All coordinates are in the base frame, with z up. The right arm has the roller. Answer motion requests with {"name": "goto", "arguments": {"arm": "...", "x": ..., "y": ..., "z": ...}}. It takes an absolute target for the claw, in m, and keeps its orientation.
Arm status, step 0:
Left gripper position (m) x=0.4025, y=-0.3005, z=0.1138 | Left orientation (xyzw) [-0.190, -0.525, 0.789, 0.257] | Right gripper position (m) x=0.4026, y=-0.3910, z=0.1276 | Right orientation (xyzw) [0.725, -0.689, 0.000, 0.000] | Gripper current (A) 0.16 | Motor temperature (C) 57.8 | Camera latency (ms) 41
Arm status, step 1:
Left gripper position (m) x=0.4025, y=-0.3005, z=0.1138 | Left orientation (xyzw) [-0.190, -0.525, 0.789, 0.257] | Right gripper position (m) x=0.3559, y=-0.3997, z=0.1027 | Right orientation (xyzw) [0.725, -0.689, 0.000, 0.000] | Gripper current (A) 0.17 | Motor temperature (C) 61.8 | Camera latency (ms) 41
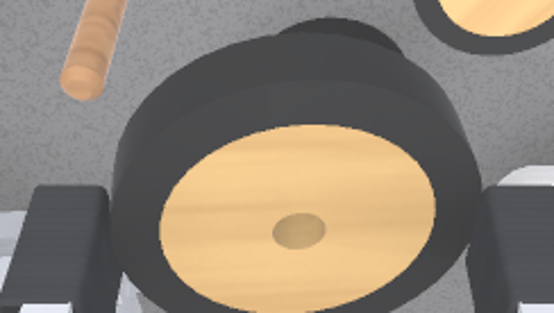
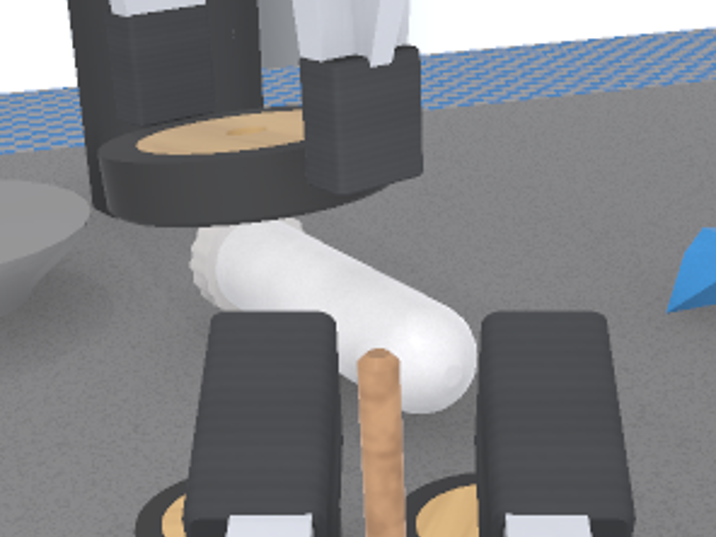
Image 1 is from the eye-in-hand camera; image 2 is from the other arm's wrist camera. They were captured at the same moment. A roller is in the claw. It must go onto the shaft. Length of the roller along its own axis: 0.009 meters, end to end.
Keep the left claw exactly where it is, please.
{"name": "goto", "arguments": {"arm": "left", "x": 0.4025, "y": -0.3005, "z": 0.1138}}
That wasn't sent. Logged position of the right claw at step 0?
x=0.4026, y=-0.3910, z=0.1276
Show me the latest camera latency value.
41 ms
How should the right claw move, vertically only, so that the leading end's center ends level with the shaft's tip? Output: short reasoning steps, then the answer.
Now at x=0.3559, y=-0.3997, z=0.1027
Move by x=0.0000, y=0.0000, z=-0.0168
x: 0.3559 + 0.0000 = 0.3559
y: -0.3997 + 0.0000 = -0.3997
z: 0.1027 - 0.0168 = 0.0859
=> {"name": "goto", "arguments": {"arm": "right", "x": 0.3559, "y": -0.3997, "z": 0.0859}}
